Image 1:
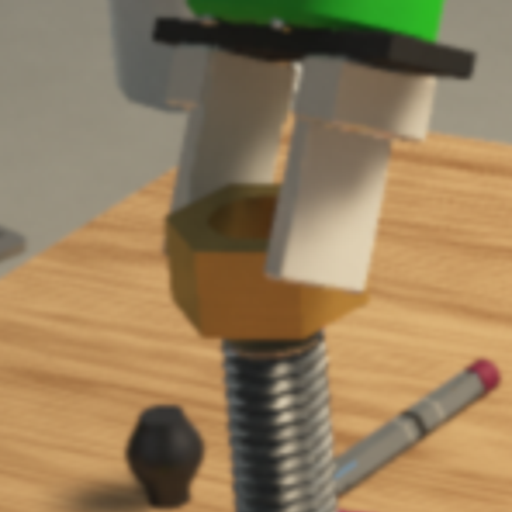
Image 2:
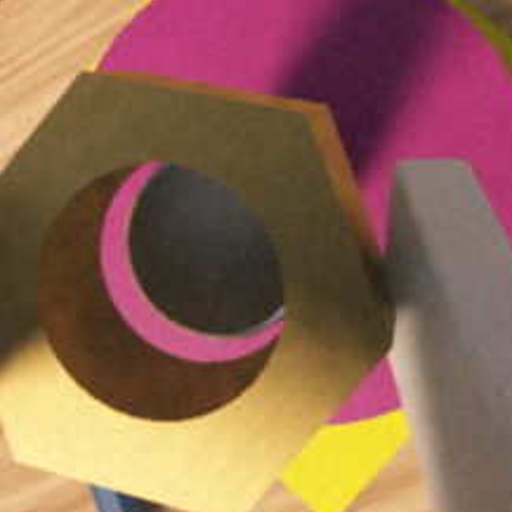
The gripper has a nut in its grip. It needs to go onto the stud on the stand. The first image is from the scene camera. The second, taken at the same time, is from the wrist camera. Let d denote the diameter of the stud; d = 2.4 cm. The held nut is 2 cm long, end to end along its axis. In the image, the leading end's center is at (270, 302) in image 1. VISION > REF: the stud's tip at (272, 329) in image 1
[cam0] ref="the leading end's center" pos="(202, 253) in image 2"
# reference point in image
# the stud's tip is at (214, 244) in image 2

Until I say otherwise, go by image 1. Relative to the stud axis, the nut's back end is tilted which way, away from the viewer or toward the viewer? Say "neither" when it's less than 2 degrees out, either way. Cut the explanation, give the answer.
neither
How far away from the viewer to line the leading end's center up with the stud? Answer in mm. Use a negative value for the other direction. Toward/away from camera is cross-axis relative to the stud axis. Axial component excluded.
0.0
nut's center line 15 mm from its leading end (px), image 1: (265, 239)
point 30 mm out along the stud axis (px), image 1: (262, 204)
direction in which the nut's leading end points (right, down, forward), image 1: [0.02, 0.93, 0.36]
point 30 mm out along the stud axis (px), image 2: (147, 299)
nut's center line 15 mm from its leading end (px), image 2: (170, 280)
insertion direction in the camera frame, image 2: [0.24, 0.03, 0.97]
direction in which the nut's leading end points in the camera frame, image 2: [0.23, 0.03, 0.97]
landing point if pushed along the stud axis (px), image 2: (214, 244)
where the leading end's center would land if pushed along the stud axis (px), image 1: (272, 328)
